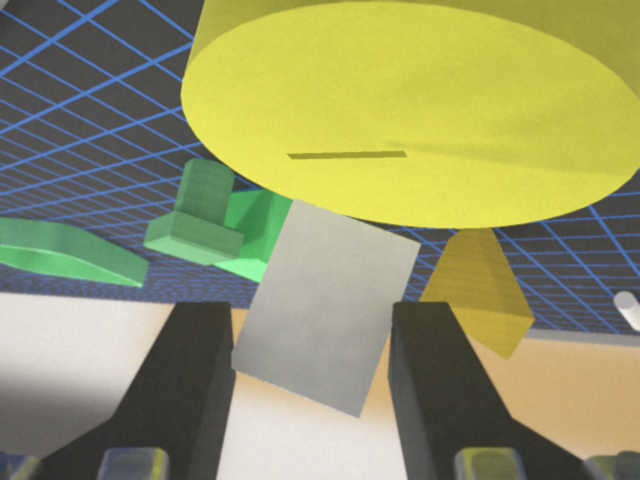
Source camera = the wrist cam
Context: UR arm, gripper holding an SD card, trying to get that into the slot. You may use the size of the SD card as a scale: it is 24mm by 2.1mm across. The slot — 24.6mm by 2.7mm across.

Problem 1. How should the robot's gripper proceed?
Tilt the SD card's back end 11° right and 4° closer to the camera, pivoting on its leading end. Twist it 24° counterclockwise, as seen from its back end. Move the SD card 4.4 mm left and 3.7 mm farther from the camera. Then guide it straight in.

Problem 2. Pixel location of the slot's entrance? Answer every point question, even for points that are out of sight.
[344, 155]

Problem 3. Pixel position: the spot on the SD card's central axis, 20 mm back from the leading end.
[317, 325]

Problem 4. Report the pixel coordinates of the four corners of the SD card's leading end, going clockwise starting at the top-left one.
[294, 197], [421, 243], [419, 245], [295, 200]

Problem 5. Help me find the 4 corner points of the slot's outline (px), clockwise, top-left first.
[285, 153], [404, 150], [407, 157], [291, 159]

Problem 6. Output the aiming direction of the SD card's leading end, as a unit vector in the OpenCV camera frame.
[0.36, -0.92, 0.18]

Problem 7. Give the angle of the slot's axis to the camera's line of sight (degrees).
65

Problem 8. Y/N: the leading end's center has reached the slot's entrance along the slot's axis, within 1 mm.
no

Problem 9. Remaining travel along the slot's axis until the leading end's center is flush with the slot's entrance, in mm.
14.1 mm

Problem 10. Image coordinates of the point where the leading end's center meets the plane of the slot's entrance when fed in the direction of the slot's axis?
[368, 150]

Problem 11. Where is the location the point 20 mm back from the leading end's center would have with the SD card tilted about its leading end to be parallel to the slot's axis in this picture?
[337, 331]
